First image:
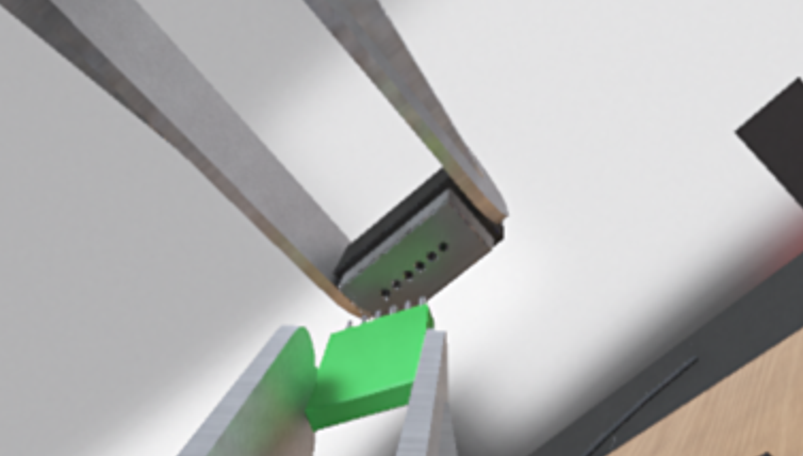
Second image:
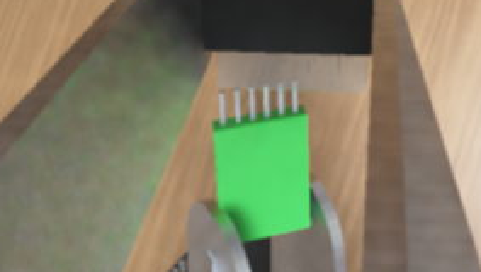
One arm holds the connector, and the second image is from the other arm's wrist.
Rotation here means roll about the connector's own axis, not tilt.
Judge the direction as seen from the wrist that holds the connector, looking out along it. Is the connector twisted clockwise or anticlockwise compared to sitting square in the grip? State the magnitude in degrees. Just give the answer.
19° anticlockwise
